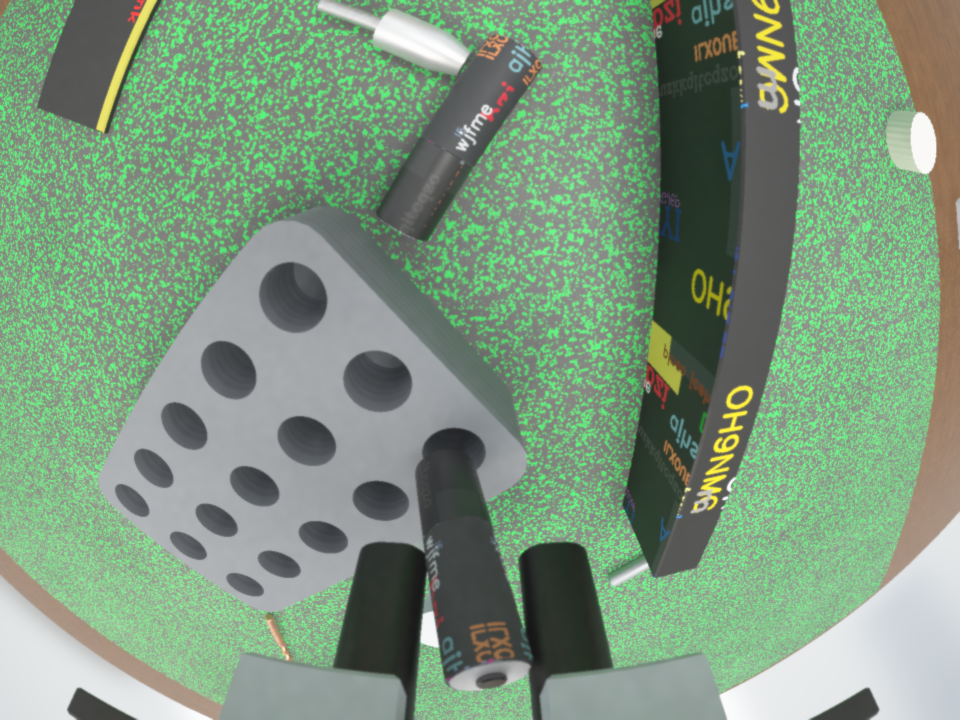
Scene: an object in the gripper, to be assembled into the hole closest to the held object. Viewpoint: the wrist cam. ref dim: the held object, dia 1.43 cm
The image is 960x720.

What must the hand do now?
Tilt the object's tail end 8° left, pivoting on its tip. Shift the object 2.1 mm right and 2.8 mm closer to the camera. Then slide it straight in.
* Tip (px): (445, 471)
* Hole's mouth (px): (454, 453)
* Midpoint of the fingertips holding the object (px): (473, 557)
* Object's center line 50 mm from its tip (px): (490, 677)
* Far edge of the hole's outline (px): (454, 477)
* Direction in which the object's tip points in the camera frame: [-0.18, -0.47, 0.86]
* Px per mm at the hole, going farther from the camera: 3.3
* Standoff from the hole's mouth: 3.4 mm
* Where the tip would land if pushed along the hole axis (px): (445, 462)
